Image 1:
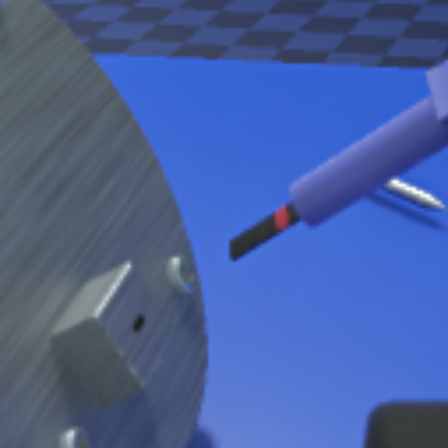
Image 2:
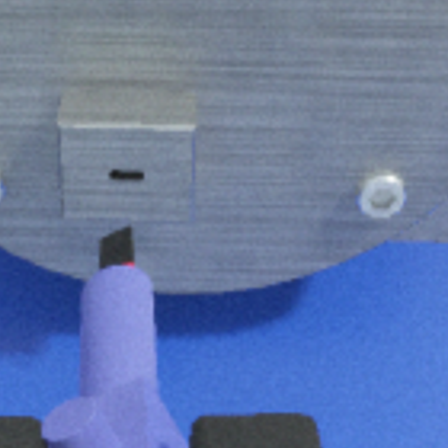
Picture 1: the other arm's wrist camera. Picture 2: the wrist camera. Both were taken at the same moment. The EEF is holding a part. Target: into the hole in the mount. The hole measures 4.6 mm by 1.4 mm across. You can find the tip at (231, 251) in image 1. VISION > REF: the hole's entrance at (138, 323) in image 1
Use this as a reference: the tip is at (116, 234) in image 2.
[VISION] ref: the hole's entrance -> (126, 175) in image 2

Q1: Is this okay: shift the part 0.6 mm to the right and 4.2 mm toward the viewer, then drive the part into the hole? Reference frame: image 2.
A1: Not yet. That move goes the wrong way. Tilt the part's tail end 3 deg to the left and 6 deg away from the viewer, pivoting on its tip. Roll it 26 deg clockwise, as seen from its tail end. Move the part 0.6 mm to the right and 4.2 mm away from the viewer. Then push it straight in.
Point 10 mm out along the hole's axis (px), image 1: (191, 299)
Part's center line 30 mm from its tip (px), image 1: (408, 140)
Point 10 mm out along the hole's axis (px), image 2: (122, 218)
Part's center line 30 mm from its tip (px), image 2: (117, 390)
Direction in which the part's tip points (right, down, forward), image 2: [-0.02, -0.58, 0.81]
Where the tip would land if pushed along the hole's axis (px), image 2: (124, 145)
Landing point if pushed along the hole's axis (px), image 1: (123, 302)
